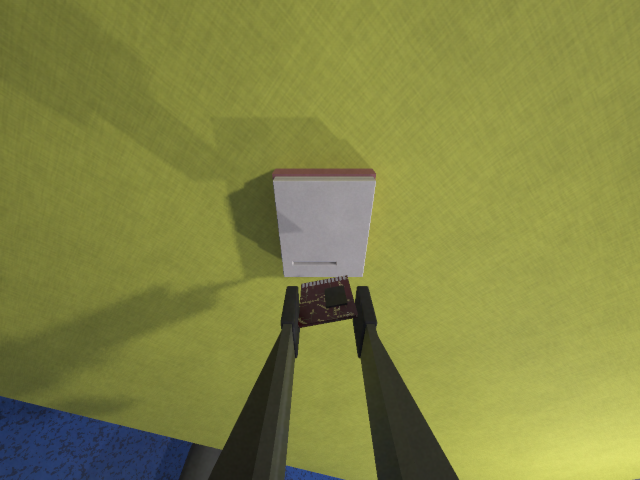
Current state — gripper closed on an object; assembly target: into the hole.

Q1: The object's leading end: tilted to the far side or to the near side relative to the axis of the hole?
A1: far side

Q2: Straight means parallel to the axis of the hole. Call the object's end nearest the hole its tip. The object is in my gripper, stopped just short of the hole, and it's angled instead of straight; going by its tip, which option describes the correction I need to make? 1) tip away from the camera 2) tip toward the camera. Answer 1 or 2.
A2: 2

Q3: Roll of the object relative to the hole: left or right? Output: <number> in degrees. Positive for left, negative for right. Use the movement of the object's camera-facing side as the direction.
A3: +11

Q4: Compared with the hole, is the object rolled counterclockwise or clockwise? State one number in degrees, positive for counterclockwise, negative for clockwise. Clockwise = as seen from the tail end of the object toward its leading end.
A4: +11

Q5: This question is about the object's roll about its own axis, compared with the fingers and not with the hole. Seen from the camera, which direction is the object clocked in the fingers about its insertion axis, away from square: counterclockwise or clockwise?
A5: counterclockwise

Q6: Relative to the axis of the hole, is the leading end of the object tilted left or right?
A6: left

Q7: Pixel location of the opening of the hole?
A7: [314, 263]

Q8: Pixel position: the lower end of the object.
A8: [324, 280]

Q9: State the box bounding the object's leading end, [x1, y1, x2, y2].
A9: [301, 274, 347, 285]

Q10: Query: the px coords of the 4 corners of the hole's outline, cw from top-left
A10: [293, 262], [336, 262], [335, 265], [293, 265]

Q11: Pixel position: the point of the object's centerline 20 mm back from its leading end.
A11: [326, 304]

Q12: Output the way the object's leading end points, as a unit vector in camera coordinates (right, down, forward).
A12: [-0.03, -0.39, 0.92]

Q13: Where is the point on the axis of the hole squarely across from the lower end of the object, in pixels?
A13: [314, 280]

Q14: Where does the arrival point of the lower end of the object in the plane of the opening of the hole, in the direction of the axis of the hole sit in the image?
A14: [324, 263]

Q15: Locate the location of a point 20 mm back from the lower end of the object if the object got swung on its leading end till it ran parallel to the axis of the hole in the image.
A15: [325, 310]
